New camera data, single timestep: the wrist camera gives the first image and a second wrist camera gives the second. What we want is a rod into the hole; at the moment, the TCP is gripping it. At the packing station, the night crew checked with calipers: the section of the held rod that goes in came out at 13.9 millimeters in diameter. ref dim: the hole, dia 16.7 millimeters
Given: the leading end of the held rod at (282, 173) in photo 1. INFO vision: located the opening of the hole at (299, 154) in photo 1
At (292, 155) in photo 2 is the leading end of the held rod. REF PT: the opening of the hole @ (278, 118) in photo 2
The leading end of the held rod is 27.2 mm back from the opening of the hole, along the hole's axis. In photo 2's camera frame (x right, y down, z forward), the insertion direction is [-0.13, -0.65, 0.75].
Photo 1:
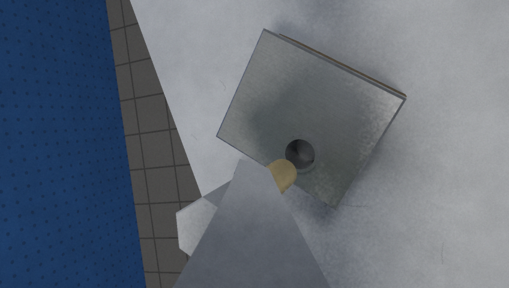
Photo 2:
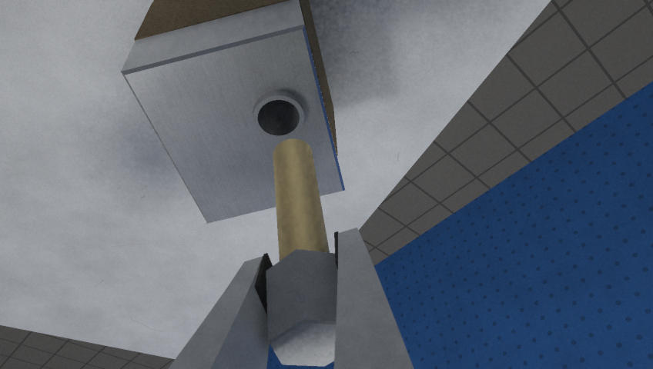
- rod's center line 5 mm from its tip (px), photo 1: (279, 175)
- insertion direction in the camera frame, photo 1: [0.38, -0.16, 0.91]
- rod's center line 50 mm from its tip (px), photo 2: (305, 266)
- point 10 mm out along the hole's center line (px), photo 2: (279, 132)
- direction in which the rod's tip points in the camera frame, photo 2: [-0.13, -0.65, 0.75]
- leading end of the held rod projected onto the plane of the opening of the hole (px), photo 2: (287, 114)
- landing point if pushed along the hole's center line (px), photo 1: (297, 161)
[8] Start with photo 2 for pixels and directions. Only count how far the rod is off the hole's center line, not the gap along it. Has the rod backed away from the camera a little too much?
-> No
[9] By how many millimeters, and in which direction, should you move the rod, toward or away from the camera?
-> 1.5 mm away from the camera
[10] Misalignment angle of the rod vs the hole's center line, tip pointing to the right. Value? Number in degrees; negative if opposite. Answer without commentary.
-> 0
